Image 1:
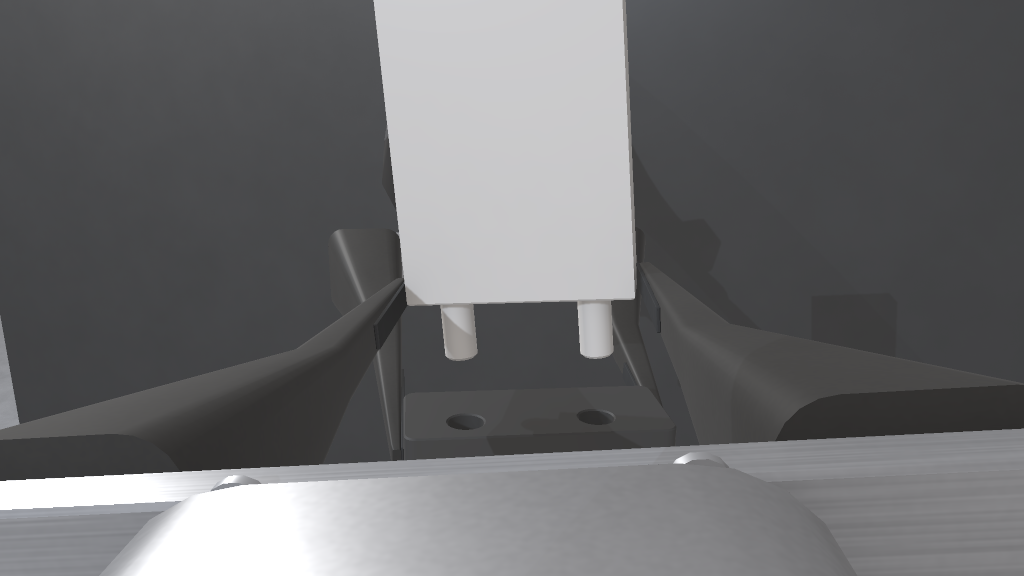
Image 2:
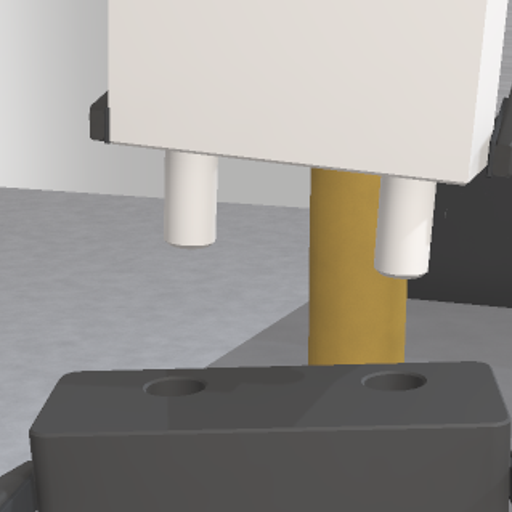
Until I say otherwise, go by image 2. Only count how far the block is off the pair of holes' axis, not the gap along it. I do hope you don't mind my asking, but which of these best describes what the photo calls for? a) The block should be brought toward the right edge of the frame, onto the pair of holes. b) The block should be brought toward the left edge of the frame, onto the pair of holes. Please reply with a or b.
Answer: b
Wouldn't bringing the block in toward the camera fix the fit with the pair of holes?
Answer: Yes
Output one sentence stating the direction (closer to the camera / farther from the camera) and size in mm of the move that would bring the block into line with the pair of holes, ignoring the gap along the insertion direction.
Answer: Move it 3 mm closer to the camera.
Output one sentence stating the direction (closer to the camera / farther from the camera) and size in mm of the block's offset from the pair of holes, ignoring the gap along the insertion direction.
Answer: The block is 3 mm farther from the camera.
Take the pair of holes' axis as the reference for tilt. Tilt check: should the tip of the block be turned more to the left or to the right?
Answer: right
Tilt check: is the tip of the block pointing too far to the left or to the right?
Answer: left
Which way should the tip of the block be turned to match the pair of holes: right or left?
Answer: Right
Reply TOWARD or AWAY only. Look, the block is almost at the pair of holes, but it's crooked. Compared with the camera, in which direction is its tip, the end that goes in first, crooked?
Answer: AWAY
